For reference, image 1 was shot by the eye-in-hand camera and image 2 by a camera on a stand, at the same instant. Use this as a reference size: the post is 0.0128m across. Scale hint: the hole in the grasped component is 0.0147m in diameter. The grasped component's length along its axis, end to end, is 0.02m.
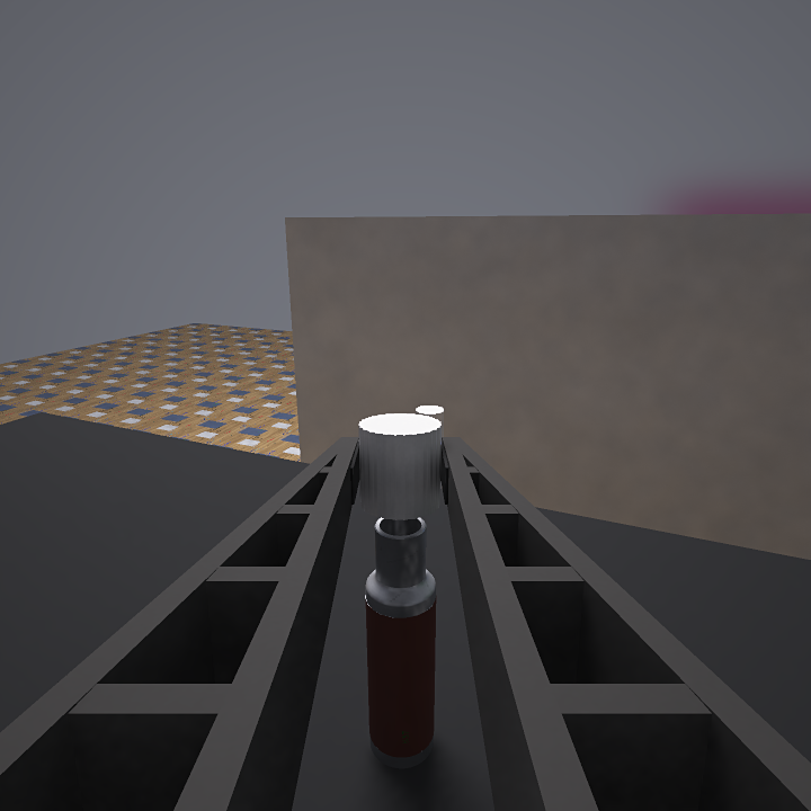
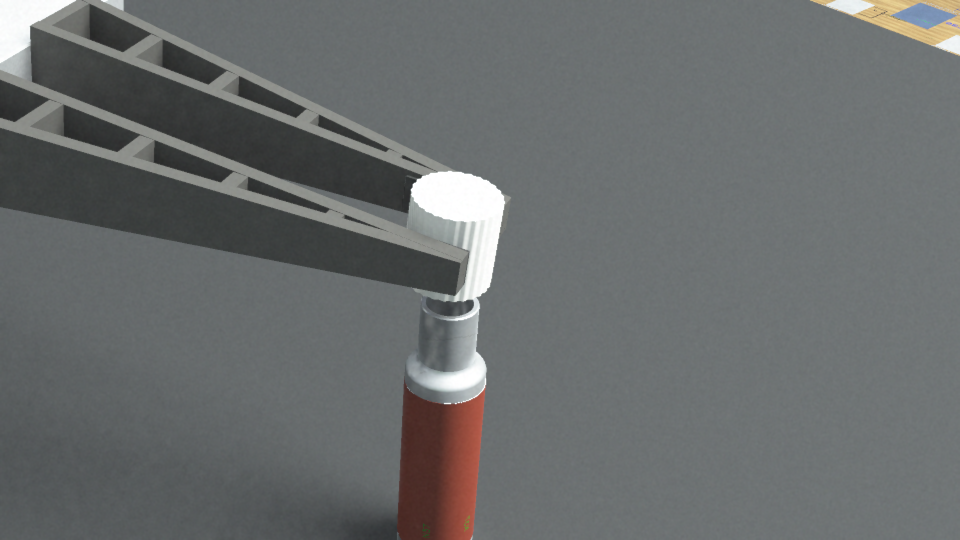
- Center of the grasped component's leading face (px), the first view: (400, 503)
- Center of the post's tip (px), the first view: (400, 524)
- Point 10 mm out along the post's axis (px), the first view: (400, 488)
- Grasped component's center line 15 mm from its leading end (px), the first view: (400, 443)
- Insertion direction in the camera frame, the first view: [0.00, 0.95, 0.31]
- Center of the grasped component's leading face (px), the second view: (445, 275)
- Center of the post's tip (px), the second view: (450, 302)
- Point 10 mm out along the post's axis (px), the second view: (452, 263)
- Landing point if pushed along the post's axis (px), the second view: (444, 301)
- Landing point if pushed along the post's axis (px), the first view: (400, 527)

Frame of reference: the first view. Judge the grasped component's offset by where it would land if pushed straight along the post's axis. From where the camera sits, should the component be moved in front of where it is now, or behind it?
behind

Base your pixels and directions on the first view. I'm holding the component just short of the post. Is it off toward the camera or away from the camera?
It's off toward the camera.

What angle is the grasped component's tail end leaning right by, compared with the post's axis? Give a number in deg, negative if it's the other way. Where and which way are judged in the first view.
0

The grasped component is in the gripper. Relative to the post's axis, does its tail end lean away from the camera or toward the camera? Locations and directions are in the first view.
Away

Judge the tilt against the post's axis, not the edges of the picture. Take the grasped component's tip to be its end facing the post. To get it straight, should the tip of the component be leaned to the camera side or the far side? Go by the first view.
Lean it 5° to the far side.

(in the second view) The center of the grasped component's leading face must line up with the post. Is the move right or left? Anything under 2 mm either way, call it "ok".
ok

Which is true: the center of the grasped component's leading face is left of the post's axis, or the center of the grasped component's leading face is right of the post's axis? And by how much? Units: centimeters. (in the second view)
Left, 0.13 cm

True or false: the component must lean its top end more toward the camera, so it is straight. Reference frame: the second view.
False

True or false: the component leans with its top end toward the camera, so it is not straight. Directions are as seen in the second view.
True
